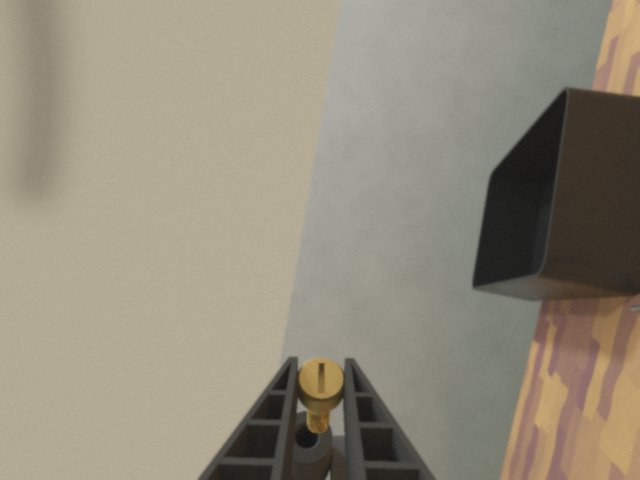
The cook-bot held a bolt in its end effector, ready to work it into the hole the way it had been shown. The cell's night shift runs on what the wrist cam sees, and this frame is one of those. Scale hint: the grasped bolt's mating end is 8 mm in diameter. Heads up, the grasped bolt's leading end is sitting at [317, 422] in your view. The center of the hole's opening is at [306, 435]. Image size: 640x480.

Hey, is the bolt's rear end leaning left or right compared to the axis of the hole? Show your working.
Tip at [317, 422]
30 mm back along its center line: [321, 378]
If it were straight, that would be at [318, 380]
The difference has a component of 2.8 px right
At about 3.25 px/mm, that's 2.8 / 3.25 = 0.9 mm
Its rear end leans asin(0.9 / 30) = 2° that way, so its tip points left
=> right
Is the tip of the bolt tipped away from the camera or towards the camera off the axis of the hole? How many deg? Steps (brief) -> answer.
Tip at [317, 422]
30 mm back along its center line: [321, 378]
If it were straight, that would be at [318, 380]
The difference has a component of 2.6 px away from the camera
At about 2.99 px/mm, that's 2.6 / 2.99 = 0.9 mm
Its rear end leans asin(0.9 / 30) = 2° that way, so its tip points towards the camera
=> towards, 2°
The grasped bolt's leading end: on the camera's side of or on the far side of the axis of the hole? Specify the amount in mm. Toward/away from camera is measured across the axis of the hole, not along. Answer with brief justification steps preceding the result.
Tip at [317, 422], hole at [306, 435]
Gap along the axis ≈ 10.9 mm
Pushed straight in, it lands at [317, 435]
Its miss has a component of 0.1 px away from the camera
Scale that way ≈ 2.73 px/mm
Offset = 0.1 / 2.73 = 0.0 mm
=> 0.0 mm
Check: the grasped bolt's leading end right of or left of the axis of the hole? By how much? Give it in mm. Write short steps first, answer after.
Tip at [317, 422], hole at [306, 435]
Gap along the axis ≈ 10.9 mm
Pushed straight in, it lands at [317, 435]
Its miss has a component of 10.9 px right
Scale that way ≈ 2.7 px/mm
Offset = 10.9 / 2.7 = 4.0 mm
=> right, 4.0 mm
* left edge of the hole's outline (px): [295, 436]
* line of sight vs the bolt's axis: 25°
